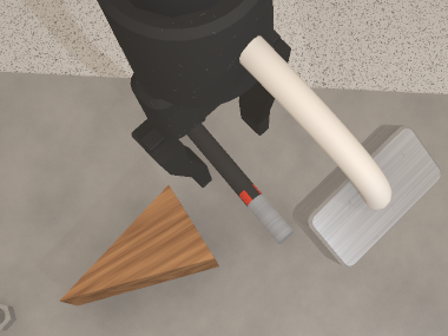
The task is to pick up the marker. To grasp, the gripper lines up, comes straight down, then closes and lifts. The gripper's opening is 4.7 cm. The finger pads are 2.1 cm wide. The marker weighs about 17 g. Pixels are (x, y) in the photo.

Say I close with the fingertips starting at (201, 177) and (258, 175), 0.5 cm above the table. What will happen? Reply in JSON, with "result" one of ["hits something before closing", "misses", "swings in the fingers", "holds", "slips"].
{"result": "holds"}
